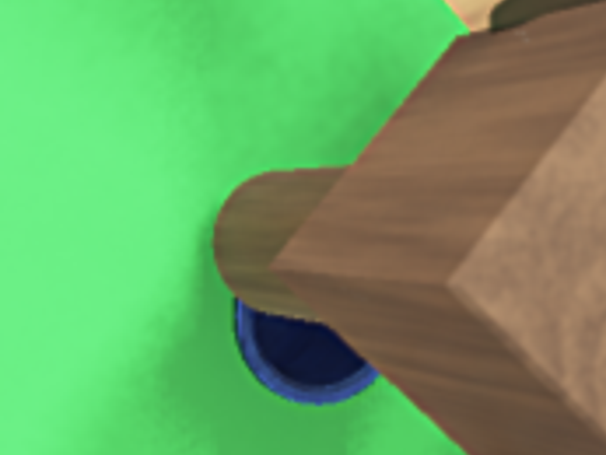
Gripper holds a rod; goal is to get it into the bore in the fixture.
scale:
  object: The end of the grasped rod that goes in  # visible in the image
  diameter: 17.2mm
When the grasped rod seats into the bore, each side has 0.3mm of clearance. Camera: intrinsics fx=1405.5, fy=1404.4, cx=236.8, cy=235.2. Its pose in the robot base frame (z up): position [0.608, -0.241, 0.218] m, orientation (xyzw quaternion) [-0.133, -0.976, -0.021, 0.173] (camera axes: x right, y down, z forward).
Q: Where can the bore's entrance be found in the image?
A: (322, 315)

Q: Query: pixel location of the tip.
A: (275, 241)

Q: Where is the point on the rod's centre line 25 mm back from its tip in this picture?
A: (367, 246)

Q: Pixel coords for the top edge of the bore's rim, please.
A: (327, 244)

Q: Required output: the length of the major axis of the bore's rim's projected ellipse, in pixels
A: 143

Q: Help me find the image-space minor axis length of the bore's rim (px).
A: 130

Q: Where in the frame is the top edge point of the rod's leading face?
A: (279, 182)

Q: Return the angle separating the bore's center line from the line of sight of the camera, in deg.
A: 24

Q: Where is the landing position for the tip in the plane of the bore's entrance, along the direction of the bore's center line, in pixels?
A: (269, 241)

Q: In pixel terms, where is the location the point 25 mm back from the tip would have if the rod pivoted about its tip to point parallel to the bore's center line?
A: (363, 241)

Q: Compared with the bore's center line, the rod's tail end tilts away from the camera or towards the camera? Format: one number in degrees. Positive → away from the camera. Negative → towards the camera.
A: 1

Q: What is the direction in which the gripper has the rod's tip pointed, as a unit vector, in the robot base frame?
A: [0.01, -0.03, -1.00]

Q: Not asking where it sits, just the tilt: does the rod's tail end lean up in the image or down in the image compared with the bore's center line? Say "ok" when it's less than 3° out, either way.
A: ok

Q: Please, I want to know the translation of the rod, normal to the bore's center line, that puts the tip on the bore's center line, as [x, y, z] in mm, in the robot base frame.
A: [-4.4, 10.7, 0.0]

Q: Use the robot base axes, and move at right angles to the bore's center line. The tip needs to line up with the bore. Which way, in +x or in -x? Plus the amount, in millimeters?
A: 4 mm -x

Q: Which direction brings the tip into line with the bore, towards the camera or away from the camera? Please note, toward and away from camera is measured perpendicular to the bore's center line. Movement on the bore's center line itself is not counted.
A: away

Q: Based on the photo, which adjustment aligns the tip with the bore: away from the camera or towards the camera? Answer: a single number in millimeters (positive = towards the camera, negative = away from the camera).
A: -8

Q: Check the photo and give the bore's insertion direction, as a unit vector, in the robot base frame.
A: [0.00, 0.00, -1.00]

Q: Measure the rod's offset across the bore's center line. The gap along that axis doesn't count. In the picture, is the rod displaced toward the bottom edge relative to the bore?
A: No

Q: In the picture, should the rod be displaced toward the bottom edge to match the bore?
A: Yes
